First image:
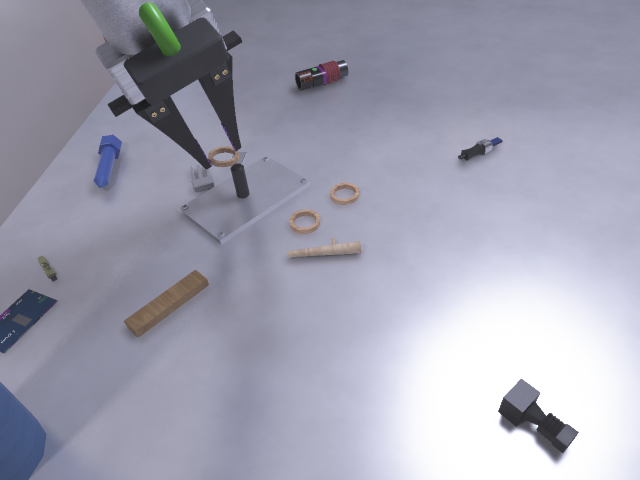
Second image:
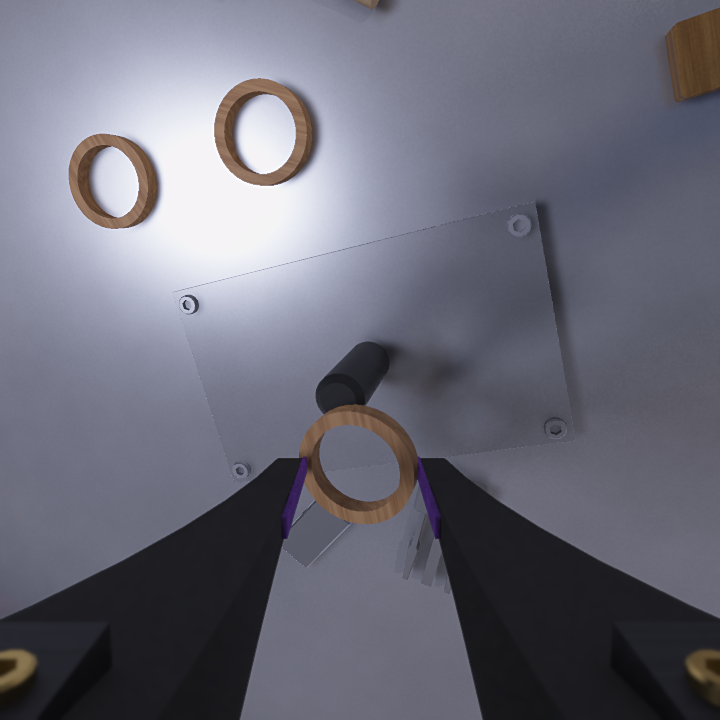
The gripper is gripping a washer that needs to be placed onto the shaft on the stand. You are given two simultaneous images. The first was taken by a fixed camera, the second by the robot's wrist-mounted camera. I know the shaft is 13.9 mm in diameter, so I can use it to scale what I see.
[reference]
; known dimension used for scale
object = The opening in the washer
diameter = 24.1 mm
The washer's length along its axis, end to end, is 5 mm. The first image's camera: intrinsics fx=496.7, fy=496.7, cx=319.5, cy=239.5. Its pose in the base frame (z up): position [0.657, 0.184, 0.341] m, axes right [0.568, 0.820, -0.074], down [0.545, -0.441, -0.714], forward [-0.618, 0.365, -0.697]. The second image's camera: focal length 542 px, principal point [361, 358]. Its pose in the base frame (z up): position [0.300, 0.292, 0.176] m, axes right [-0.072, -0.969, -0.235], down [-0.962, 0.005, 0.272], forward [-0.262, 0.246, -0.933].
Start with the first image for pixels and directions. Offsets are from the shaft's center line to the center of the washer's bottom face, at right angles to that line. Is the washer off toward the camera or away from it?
away
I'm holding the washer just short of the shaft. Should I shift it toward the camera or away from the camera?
I should shift it toward the camera.
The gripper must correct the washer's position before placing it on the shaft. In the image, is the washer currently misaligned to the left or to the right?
To the left
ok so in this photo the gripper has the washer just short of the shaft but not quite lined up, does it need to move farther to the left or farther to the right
farther to the right
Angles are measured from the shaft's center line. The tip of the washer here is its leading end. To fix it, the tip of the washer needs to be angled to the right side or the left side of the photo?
It needs to be angled to the right side.
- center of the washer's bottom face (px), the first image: [224, 158]
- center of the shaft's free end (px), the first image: [236, 166]
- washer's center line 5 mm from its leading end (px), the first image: [223, 154]
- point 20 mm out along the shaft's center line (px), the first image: [232, 149]
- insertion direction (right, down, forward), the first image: [0.07, 0.71, 0.70]
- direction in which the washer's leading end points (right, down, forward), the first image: [-0.01, 0.74, 0.67]
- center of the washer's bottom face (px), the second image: [361, 460]
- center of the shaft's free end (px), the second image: [337, 400]
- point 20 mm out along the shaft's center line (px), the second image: [314, 430]
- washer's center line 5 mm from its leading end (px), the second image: [355, 468]
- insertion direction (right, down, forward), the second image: [0.24, -0.27, 0.93]
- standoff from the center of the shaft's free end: 3.4 mm
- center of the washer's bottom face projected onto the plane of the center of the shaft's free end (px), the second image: [364, 454]
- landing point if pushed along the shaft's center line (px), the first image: [224, 161]
